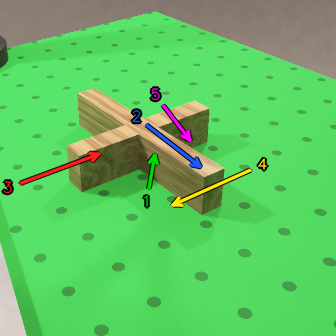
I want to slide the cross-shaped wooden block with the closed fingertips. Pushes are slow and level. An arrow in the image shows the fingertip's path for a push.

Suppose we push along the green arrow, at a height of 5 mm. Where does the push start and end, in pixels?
From [149, 188] to [154, 155]

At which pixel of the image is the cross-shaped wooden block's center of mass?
[141, 143]

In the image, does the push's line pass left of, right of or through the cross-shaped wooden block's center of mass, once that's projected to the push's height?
Right of it

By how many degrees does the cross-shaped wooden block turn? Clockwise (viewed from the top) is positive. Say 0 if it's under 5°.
-17
